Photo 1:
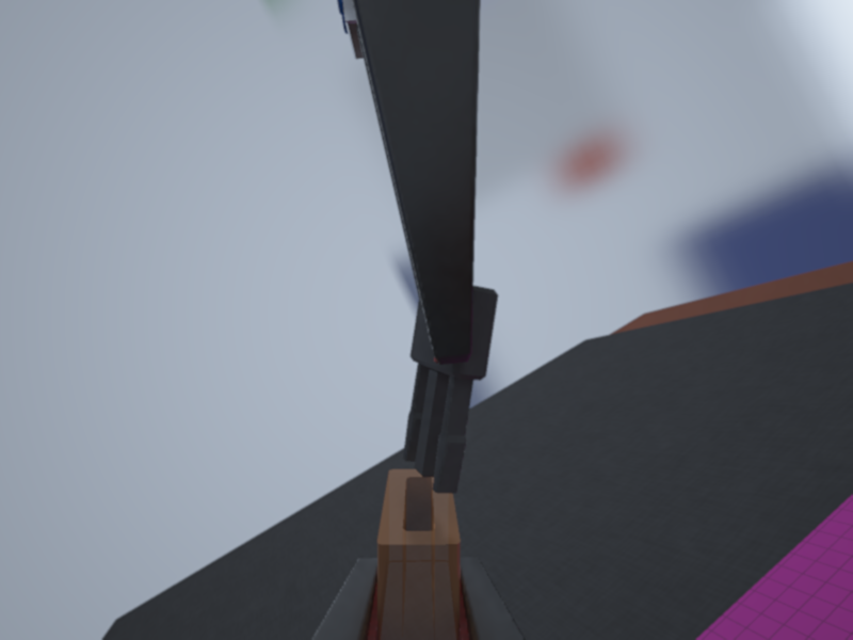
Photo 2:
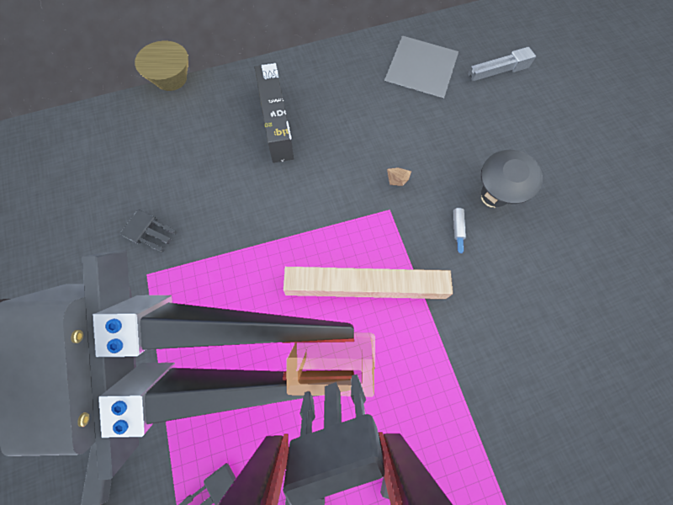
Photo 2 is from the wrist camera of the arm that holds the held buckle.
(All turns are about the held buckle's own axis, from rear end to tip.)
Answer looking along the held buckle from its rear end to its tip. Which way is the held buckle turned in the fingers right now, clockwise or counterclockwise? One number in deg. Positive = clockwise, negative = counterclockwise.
-21
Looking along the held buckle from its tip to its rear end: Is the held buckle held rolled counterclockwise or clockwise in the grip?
clockwise
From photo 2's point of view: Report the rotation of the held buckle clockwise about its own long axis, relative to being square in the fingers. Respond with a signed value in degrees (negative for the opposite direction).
-21
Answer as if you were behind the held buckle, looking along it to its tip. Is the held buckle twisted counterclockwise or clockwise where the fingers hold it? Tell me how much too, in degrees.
counterclockwise, 21°
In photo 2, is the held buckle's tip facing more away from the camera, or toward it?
away
